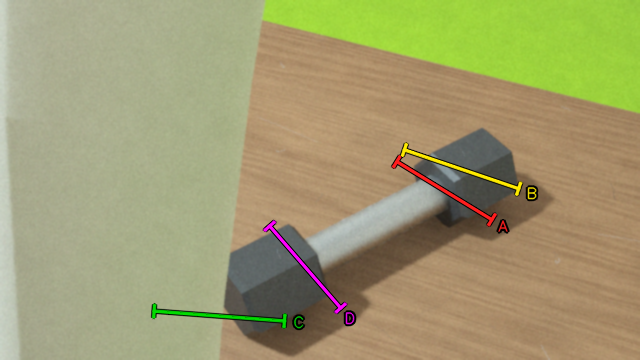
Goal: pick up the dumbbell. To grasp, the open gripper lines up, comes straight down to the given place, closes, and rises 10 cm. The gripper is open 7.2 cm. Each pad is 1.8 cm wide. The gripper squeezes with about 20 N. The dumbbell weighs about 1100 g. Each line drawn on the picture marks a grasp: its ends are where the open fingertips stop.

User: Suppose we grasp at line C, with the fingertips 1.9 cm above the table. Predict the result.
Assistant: A finger hits the dumbbell on the way in.
